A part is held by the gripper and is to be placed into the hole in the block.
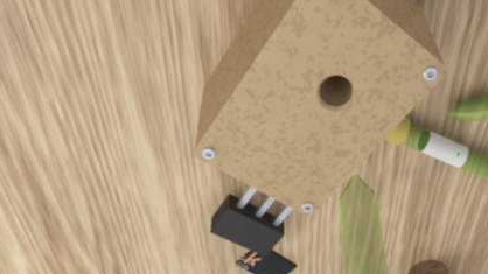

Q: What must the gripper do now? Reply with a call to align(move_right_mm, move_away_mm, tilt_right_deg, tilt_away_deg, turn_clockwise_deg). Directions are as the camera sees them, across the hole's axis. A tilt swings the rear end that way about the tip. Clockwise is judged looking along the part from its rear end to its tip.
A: align(-2.2, 10.7, 1, -2, 0)

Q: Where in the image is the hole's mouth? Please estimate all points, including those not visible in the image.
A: [336, 93]

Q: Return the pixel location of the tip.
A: [355, 178]

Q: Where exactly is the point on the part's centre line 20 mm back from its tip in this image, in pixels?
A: [360, 224]

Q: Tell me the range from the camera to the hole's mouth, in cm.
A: 23.9 cm

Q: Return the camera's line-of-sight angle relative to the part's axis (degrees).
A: 40

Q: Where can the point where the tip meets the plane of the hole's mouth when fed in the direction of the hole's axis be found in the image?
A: [338, 66]

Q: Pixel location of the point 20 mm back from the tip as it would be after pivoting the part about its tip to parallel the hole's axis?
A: [361, 222]
